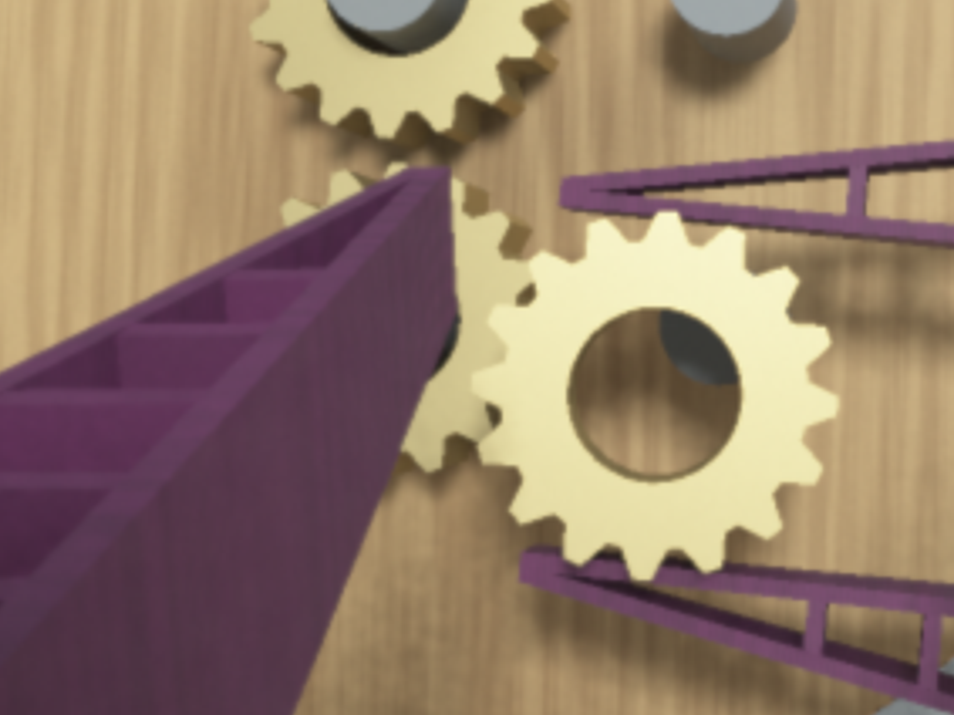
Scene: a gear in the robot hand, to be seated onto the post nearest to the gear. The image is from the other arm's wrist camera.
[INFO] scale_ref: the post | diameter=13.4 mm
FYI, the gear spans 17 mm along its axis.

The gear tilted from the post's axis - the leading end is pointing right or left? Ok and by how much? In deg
left, 5 deg

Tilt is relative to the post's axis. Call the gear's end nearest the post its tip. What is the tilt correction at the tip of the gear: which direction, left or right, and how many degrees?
Right, 5°

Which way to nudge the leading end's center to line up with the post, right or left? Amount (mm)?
right, 5.5 mm

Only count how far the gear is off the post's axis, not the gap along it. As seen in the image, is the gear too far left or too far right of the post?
Too far left

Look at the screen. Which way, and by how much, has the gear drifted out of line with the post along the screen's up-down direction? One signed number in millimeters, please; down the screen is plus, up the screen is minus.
+7.2 mm

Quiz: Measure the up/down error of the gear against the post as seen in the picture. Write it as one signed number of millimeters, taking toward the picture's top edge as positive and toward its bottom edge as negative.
-7.2 mm
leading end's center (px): (658,391)
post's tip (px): (719,324)
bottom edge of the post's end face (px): (719,385)
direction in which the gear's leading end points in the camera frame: [-0.05, 0.09, 0.99]

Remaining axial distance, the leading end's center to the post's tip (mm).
Unclear from nearly end-on: about 0 to 26 mm. A side view would settle it.
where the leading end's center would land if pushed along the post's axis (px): (669,389)
